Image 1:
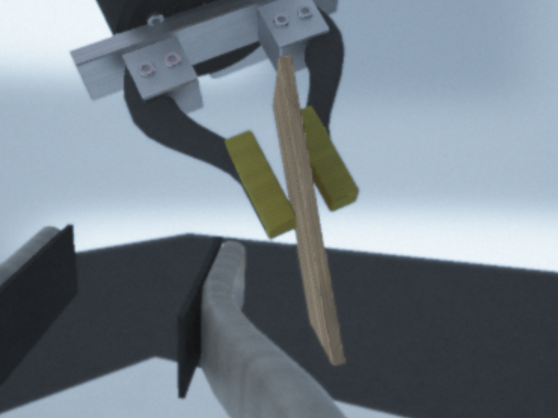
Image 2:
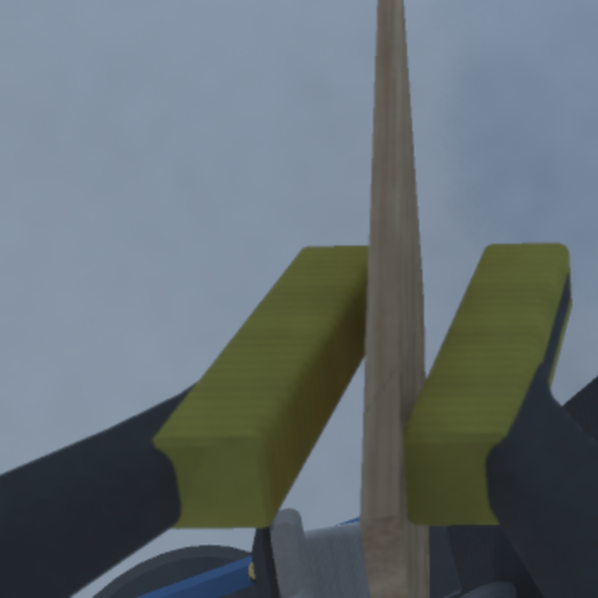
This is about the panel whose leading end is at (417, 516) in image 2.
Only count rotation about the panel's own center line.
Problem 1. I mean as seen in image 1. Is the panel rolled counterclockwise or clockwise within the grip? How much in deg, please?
Clockwise, 14 degrees

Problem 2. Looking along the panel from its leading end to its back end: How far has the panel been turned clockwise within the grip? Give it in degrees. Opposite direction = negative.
14

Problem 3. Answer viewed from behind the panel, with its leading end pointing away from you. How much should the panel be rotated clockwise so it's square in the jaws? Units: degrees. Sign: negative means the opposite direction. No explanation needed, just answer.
14
